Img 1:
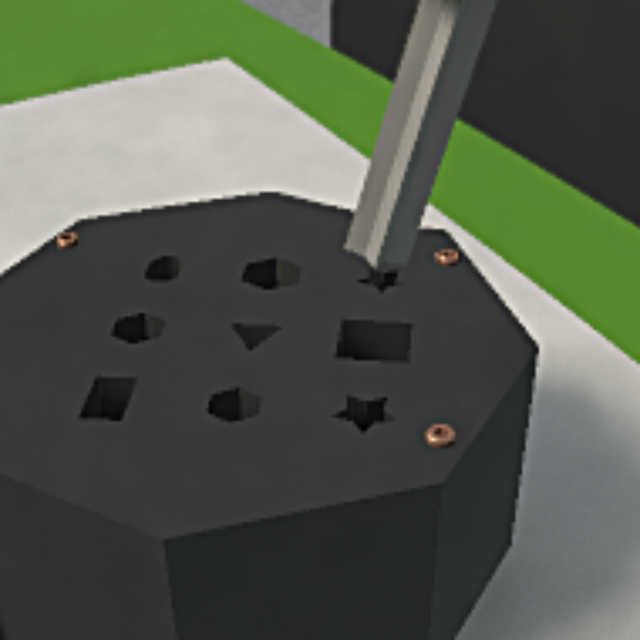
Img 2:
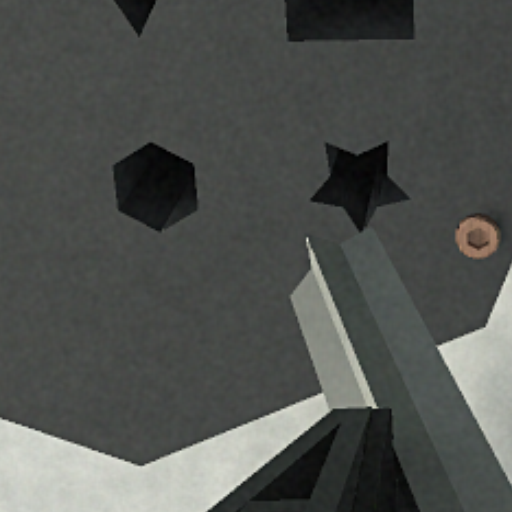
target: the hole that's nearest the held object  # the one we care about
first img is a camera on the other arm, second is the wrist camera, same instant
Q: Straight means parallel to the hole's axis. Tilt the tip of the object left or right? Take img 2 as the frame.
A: Right
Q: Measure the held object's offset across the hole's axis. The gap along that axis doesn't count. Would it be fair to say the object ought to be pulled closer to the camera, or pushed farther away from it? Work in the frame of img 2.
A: pushed
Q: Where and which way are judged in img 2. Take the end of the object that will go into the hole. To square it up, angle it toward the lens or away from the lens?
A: Toward the lens
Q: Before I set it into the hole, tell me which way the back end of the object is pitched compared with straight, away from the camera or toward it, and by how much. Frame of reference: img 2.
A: Toward the camera by 5°
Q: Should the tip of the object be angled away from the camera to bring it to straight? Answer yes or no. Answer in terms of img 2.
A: no
